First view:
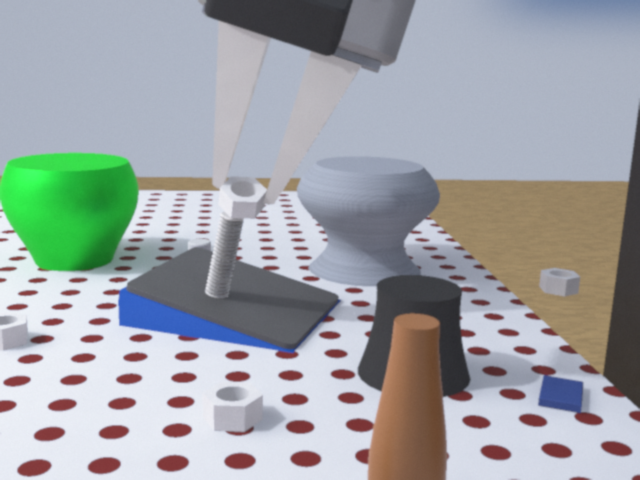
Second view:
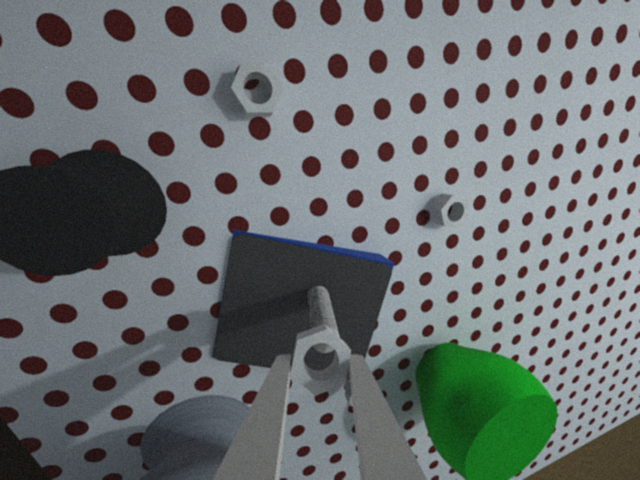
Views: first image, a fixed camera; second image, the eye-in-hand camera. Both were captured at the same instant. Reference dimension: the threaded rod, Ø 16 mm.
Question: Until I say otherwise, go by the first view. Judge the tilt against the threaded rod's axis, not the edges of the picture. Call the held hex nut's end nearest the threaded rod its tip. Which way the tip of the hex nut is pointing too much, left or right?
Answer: It points too much to the right.

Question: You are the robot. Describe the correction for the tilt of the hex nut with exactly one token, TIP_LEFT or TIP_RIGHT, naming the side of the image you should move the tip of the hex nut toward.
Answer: TIP_LEFT

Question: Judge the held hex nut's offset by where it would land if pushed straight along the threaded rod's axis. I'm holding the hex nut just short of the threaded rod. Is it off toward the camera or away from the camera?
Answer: It's off away from the camera.

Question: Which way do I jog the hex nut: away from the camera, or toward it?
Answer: toward

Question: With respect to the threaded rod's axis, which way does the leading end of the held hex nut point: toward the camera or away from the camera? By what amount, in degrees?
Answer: 21° away

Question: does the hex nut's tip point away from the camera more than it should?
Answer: yes

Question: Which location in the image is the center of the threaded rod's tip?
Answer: (232, 215)

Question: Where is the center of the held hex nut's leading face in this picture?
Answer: (241, 206)

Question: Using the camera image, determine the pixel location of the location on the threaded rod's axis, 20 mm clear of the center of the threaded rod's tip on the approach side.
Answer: (238, 185)

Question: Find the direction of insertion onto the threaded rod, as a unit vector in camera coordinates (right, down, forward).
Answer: [-0.22, 0.92, 0.31]

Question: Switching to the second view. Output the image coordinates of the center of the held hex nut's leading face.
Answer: (318, 353)

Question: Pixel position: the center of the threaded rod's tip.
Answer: (325, 340)

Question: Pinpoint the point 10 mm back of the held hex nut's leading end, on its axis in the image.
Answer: (320, 359)

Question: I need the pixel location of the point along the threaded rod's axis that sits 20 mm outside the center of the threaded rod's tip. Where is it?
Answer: (329, 367)

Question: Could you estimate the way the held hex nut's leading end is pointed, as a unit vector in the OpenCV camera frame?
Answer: [-0.10, 0.14, 0.99]

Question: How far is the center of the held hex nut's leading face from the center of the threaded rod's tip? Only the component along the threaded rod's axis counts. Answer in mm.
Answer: 6.7 mm

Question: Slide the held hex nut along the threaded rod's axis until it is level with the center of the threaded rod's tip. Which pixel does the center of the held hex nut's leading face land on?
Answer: (317, 345)

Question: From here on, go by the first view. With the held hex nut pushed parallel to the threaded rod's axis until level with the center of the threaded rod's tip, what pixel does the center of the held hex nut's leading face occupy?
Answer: (239, 215)
